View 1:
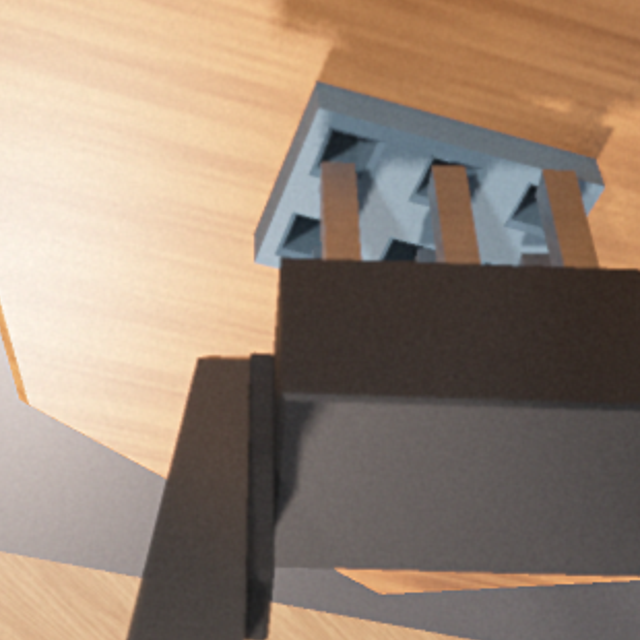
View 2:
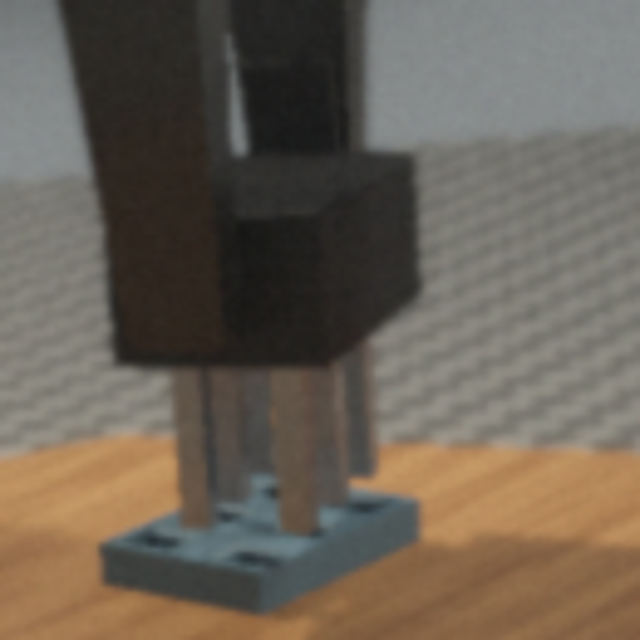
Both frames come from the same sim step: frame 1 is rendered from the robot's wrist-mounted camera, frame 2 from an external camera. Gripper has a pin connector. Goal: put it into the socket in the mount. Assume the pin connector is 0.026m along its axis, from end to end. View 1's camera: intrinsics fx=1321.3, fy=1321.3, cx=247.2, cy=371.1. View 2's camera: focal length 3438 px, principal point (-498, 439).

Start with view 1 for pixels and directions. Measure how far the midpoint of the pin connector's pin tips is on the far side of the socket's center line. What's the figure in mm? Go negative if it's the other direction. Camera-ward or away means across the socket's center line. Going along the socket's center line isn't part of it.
-1.7
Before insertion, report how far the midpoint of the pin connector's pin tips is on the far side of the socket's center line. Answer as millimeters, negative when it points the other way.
-1.7
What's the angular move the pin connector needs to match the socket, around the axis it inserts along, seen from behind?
15.8 degrees clockwise
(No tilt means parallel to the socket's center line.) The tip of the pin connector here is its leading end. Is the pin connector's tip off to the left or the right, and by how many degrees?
The right, 1.5°
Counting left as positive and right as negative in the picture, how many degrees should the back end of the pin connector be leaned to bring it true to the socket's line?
-1.5°
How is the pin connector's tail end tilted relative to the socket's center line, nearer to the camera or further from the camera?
Further
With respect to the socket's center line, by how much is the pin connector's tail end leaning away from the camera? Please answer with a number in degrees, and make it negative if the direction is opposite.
+2.4
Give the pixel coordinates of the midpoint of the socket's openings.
(425, 225)
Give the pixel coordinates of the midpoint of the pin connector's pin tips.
(438, 221)
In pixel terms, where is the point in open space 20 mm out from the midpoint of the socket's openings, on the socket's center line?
(457, 411)
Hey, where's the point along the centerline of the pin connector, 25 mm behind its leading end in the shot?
(474, 482)
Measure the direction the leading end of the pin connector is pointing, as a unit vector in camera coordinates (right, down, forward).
[0.01, -0.73, 0.69]
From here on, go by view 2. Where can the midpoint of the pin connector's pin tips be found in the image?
(282, 500)
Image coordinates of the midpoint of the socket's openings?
(261, 520)
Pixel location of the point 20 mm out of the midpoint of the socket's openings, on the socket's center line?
(255, 279)
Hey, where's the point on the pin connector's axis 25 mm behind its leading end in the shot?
(262, 195)
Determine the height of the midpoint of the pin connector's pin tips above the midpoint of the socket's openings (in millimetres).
2.0 mm
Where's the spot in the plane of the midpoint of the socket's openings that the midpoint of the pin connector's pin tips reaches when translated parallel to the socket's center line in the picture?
(283, 523)
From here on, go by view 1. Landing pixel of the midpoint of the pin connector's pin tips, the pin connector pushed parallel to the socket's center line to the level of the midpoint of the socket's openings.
(435, 205)
